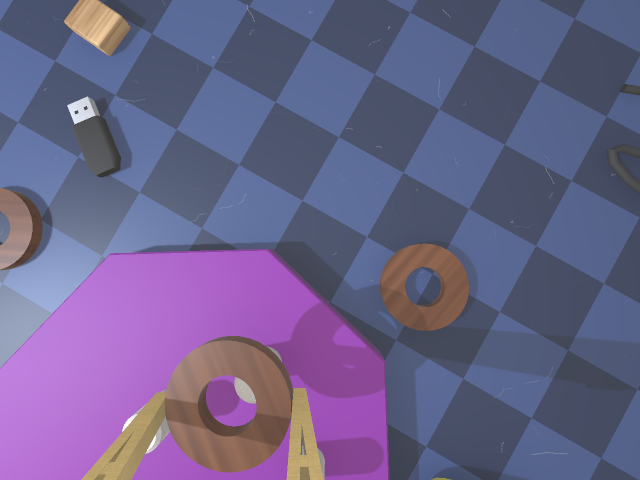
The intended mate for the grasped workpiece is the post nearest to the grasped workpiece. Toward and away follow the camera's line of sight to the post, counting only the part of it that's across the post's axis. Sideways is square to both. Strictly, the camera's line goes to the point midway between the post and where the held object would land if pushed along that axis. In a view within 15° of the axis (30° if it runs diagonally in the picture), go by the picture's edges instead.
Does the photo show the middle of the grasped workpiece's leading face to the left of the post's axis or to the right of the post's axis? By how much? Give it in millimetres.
Left, 3.9 mm
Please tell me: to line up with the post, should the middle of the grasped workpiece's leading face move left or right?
Right
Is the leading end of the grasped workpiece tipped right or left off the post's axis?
Right
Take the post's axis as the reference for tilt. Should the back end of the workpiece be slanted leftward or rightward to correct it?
It should be slanted rightward.
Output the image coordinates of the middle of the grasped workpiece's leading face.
[233, 397]
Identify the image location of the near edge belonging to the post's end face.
[262, 370]
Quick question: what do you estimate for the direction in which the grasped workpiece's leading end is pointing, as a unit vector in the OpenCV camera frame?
[0.08, 0.04, 1.00]
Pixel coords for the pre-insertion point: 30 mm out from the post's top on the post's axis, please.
[229, 427]
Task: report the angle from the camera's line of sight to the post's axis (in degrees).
25°
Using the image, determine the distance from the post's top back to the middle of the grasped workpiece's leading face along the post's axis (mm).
10.9 mm
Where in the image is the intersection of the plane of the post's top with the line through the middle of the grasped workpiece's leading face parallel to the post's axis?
[241, 384]
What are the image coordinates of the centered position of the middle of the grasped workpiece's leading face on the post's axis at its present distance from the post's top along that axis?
[246, 397]
